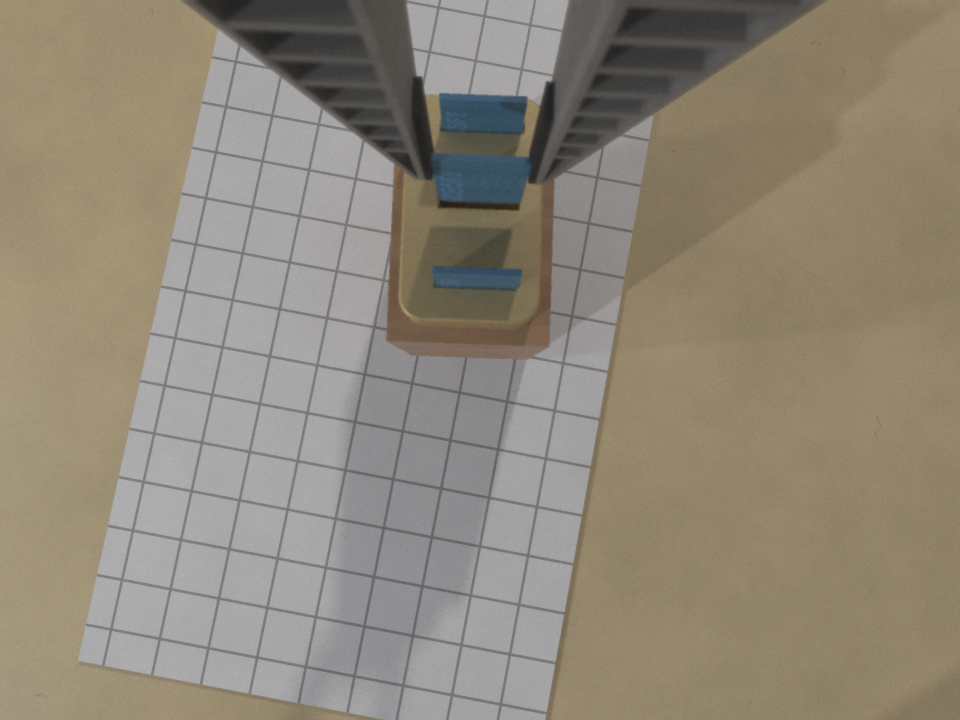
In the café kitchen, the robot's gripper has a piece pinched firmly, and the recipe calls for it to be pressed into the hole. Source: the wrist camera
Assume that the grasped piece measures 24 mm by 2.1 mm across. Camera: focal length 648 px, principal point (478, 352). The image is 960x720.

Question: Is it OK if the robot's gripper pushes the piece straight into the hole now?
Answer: Yes. It's lined up and straight, so push it straight in.
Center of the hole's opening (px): (479, 204)
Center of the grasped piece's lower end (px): (479, 198)
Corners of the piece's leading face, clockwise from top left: (437, 193), (521, 196), (520, 203), (437, 200)
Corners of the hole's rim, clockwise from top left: (438, 198), (520, 201), (520, 210), (438, 207)
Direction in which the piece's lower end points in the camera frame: [-0.01, 0.06, 1.00]
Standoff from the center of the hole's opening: 6.3 mm
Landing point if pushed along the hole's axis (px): (479, 204)
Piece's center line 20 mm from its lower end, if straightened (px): (480, 175)
